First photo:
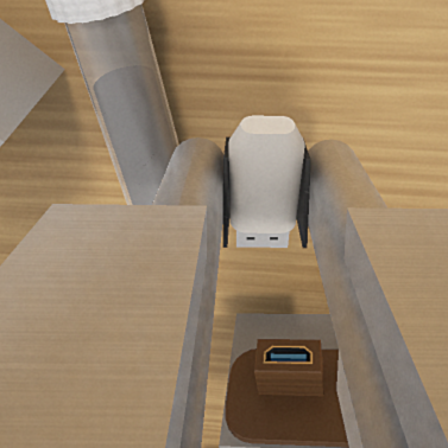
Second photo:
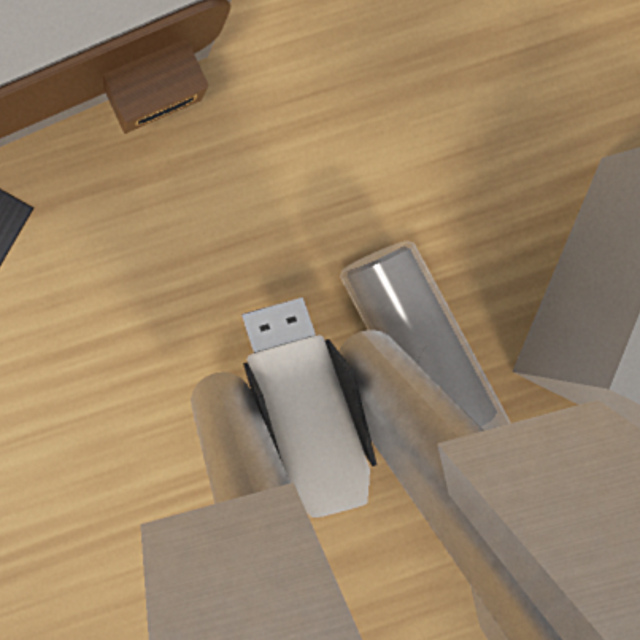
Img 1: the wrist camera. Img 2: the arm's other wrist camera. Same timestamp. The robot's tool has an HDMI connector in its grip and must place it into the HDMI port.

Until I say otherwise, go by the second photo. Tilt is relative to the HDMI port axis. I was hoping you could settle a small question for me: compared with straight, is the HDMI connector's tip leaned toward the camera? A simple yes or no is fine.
No
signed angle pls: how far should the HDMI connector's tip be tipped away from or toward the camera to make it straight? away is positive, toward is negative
-11°
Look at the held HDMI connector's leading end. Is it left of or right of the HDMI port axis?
right
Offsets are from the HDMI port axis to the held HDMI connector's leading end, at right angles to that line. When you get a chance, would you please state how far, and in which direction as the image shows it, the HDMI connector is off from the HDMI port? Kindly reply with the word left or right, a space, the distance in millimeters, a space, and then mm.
right 2.9 mm
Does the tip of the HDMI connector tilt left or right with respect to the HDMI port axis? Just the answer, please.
right
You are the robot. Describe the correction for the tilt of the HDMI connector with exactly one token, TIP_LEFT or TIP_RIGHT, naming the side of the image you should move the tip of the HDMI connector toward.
TIP_LEFT
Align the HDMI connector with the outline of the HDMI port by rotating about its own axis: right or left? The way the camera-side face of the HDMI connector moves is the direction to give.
right
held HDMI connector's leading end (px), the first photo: (261, 240)
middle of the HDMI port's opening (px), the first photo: (288, 354)
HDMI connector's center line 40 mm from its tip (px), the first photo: (267, 137)
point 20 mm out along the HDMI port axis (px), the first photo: (282, 313)
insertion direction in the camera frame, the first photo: [0.12, 0.87, 0.49]
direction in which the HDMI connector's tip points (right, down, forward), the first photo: [-0.02, 0.77, 0.63]
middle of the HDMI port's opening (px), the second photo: (165, 111)
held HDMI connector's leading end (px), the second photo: (271, 306)
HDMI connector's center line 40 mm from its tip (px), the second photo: (332, 489)
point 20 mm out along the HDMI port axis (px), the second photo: (201, 188)
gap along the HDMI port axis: 51.0 mm
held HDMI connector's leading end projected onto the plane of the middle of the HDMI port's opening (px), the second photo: (177, 106)
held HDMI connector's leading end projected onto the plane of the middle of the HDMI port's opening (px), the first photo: (279, 355)
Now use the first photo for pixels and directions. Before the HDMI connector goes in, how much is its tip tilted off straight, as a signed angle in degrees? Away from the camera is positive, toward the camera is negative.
+11°
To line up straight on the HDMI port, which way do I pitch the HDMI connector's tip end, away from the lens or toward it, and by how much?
Toward the lens, 11°
